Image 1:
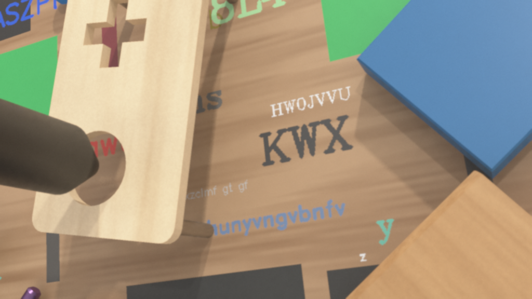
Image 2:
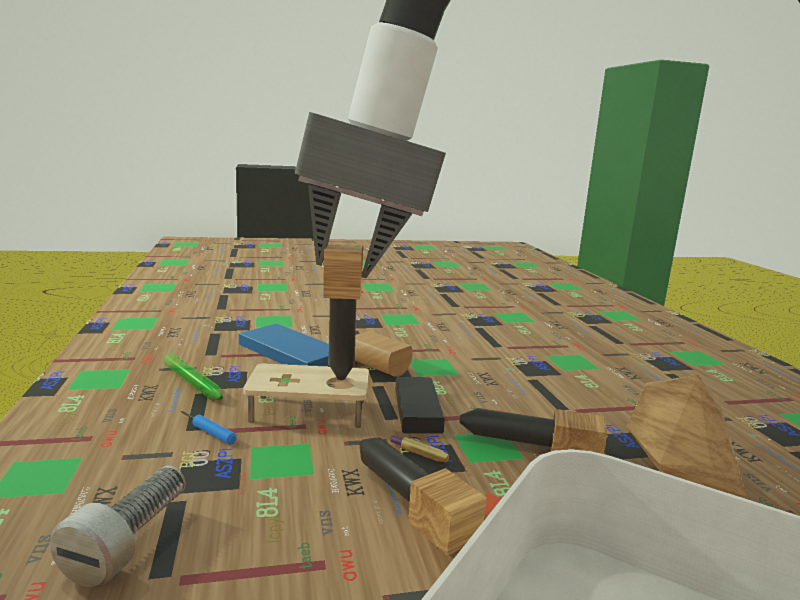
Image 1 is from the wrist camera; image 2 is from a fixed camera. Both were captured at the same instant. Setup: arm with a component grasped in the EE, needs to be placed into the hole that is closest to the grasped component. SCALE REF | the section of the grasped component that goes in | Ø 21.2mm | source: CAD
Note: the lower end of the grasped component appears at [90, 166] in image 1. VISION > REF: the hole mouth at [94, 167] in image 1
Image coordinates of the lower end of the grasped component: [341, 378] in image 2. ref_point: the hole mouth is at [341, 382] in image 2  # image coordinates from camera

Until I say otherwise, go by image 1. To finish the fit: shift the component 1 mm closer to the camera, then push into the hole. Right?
No. That move goes the wrong way. Move the component 1 mm farther from the camera. Then guide it straight in.
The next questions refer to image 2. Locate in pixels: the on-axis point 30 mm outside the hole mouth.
[342, 348]
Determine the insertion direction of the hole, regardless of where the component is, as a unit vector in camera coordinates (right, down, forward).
[-0.06, 0.96, 0.28]
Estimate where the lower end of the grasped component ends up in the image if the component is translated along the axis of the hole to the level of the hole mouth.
[341, 382]
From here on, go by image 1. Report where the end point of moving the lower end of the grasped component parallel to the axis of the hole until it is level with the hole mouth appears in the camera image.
[97, 168]
